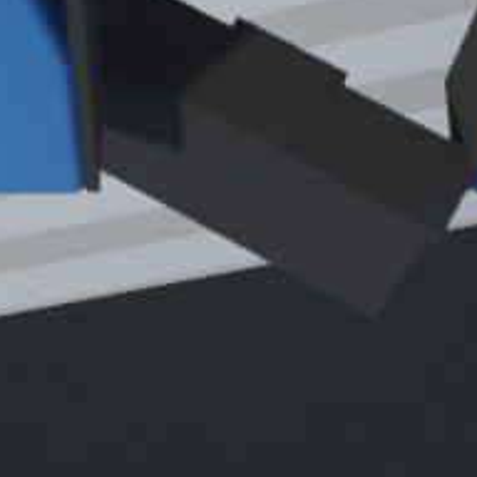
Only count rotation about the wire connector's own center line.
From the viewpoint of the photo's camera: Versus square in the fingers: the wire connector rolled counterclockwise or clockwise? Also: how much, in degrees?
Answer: clockwise, 30°
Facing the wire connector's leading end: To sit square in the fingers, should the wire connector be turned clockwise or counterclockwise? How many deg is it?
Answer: clockwise, 30°
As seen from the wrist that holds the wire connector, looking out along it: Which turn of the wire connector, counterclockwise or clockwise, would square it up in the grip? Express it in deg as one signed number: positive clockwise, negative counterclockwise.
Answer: -30
